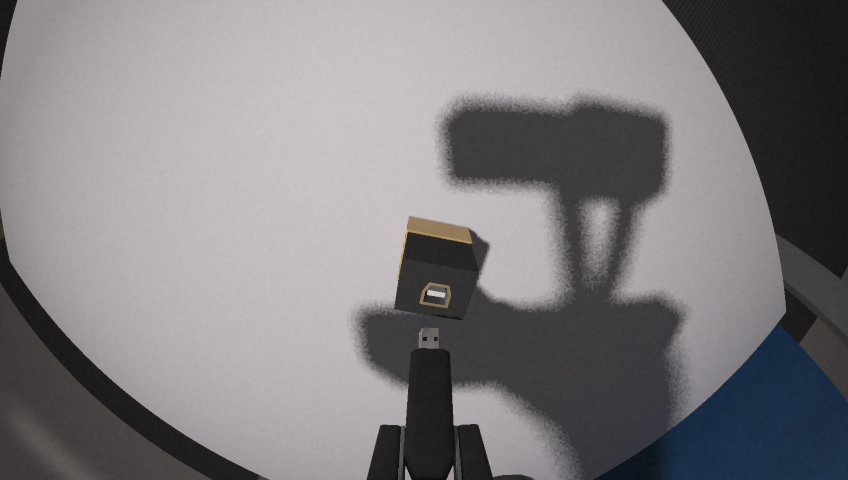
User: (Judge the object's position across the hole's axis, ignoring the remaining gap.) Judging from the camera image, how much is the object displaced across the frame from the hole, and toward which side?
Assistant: 2.5 mm toward the left
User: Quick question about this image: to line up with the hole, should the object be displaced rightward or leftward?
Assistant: It should be displaced rightward.
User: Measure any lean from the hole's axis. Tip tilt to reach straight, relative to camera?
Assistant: 3° away from the camera.
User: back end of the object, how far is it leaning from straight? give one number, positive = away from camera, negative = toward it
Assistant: +3°
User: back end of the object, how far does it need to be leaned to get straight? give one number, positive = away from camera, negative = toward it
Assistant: -3°
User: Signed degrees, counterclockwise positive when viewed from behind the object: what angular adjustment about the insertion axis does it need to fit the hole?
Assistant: -12
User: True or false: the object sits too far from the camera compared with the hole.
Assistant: True
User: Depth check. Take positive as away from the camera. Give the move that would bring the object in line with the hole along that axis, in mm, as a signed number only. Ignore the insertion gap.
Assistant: -10.3
